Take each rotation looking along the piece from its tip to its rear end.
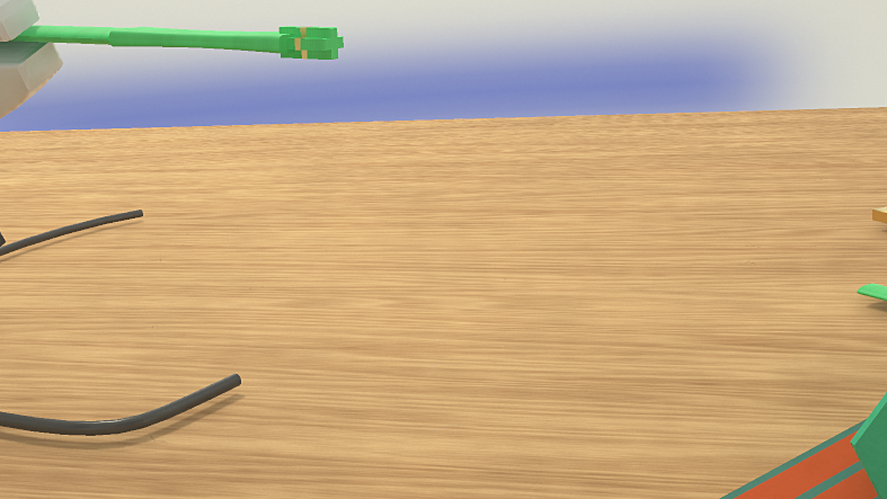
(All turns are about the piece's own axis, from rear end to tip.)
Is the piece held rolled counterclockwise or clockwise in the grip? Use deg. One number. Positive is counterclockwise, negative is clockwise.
-24.9
